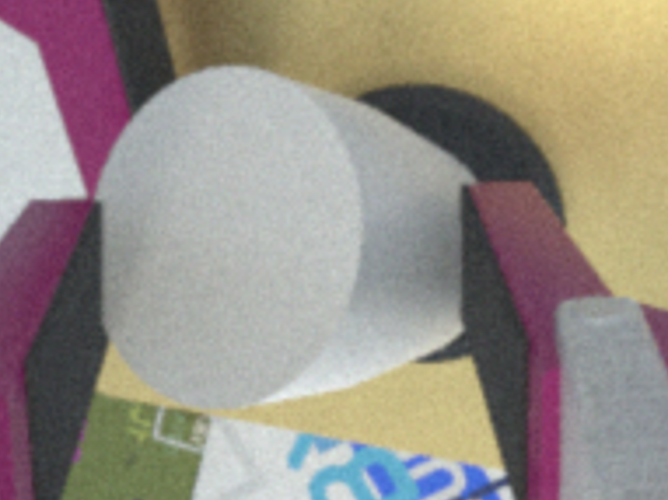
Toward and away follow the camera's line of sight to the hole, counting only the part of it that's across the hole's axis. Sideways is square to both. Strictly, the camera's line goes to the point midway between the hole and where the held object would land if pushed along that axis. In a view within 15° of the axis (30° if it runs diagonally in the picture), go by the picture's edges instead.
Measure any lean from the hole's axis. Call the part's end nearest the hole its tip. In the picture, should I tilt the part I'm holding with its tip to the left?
Yes

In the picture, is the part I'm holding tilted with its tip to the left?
No

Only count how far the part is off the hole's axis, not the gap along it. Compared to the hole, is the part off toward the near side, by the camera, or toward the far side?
Toward the near side, 1.9 mm.

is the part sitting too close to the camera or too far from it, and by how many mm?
too close to the camera, 1.9 mm

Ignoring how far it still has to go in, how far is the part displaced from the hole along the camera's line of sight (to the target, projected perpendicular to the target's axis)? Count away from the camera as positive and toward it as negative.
-1.9 mm

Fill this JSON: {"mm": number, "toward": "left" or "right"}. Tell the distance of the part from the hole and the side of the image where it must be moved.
{"mm": 1.0, "toward": "right"}

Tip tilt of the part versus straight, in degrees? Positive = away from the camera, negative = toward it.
+7°

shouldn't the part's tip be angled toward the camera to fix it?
yes
